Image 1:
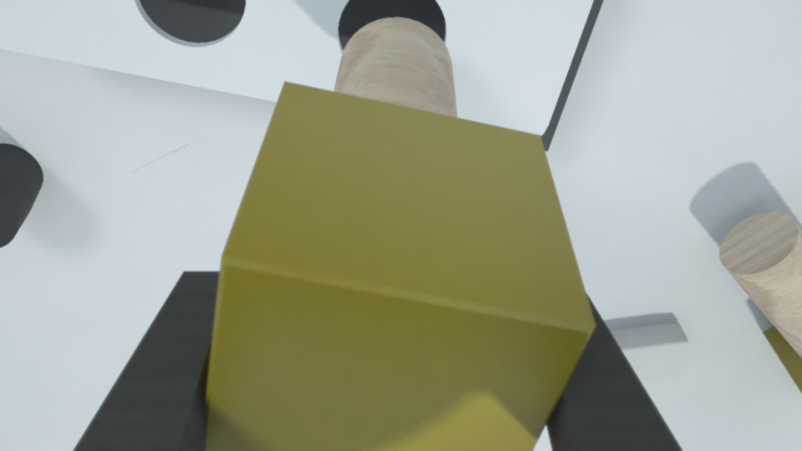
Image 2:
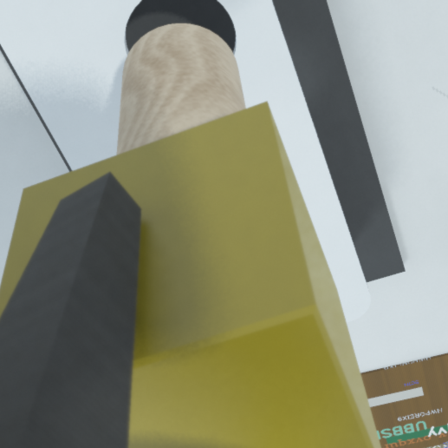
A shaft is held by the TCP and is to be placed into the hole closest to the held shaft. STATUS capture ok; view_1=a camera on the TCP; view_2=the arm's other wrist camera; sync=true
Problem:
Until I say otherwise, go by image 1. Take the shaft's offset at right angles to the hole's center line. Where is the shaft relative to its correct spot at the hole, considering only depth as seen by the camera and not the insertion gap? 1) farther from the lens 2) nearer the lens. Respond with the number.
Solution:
1
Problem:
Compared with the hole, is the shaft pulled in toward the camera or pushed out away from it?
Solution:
Pushed out
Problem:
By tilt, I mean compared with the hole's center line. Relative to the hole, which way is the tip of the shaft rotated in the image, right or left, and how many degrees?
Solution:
Right, 2 degrees
